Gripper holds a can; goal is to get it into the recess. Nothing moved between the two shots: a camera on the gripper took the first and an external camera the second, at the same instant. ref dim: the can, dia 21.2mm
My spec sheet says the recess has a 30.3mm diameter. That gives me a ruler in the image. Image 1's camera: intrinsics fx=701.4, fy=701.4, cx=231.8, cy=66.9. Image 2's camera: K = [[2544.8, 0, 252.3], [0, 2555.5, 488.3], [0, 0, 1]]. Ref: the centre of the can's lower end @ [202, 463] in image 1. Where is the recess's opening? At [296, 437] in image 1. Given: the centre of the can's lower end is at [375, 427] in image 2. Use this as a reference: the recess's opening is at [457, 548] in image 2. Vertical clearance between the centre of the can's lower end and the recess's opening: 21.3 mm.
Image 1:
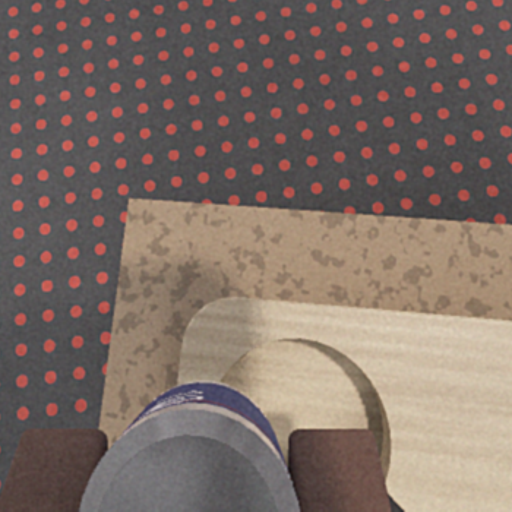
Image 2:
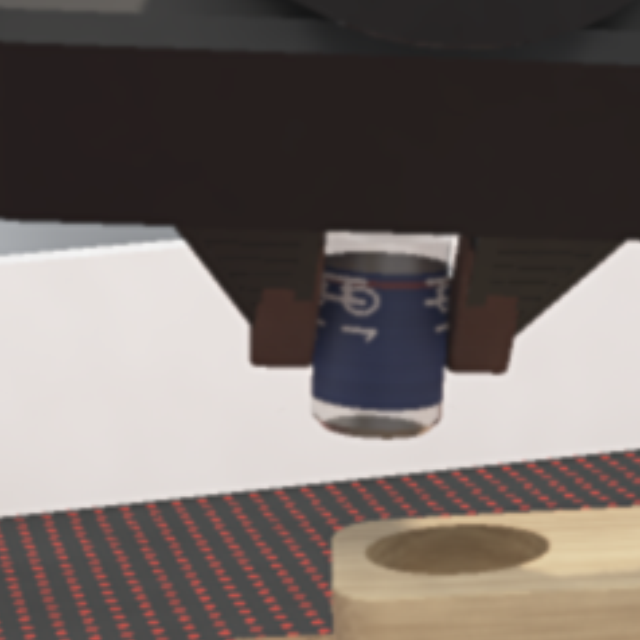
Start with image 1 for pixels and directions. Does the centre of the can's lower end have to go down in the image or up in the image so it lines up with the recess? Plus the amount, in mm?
0.4 mm up

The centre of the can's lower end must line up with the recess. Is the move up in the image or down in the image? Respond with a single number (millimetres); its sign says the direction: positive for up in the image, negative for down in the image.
0.4

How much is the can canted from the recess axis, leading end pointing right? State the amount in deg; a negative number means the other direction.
-6

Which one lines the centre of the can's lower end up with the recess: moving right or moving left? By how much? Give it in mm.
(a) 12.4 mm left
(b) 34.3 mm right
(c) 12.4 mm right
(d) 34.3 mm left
c

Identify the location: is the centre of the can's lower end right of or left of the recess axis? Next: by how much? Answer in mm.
12.4 mm left
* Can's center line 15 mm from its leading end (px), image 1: [197, 491]
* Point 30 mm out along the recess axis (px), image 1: [292, 476]
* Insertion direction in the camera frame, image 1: [0.10, 0.34, 0.94]
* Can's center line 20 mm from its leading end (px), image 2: [381, 303]
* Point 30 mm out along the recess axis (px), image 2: [449, 367]
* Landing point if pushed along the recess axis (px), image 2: [382, 554]
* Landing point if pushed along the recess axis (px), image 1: [221, 438]
